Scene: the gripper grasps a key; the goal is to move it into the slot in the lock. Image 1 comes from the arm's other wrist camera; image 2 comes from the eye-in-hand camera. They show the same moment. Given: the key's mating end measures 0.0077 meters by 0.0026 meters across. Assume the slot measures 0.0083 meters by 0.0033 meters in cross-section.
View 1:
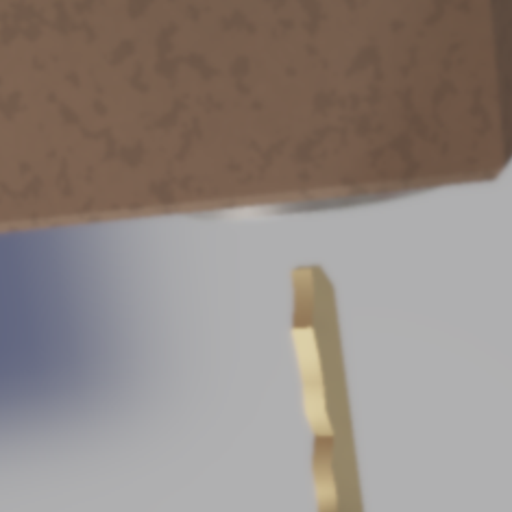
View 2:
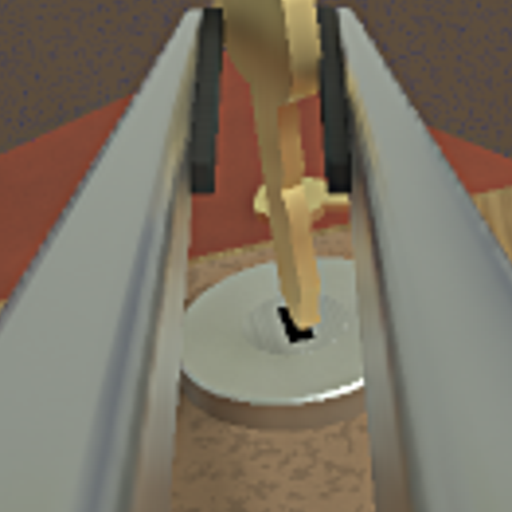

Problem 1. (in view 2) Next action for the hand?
Turn the key 14° clockwise, as seen from its back end. Move the key 1.4 mm to the left and 9.4 mm away from the viewer. Then slide it straight in.

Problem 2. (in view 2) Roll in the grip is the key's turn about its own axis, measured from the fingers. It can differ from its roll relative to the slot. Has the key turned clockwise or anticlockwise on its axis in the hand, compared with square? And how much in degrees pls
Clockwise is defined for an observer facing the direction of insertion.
anticlockwise, 26°
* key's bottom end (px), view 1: (305, 267)
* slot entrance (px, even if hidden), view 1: (316, 196)
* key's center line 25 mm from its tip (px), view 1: (335, 480)
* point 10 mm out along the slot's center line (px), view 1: (328, 282)
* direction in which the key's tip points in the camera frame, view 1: [-0.13, -0.93, -0.35]
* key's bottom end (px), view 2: (306, 321)
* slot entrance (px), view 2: (295, 323)
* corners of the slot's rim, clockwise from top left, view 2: (276, 308), (300, 303), (315, 338), (290, 344)
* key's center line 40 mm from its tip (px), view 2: (263, 20)
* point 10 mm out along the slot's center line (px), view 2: (285, 256)
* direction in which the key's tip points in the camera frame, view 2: [0.13, 0.91, 0.40]
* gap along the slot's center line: 6.4 mm
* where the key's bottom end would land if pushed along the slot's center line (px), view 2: (312, 365)
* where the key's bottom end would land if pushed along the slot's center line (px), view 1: (297, 209)

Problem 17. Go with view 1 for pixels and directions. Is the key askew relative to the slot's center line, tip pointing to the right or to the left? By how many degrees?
0°
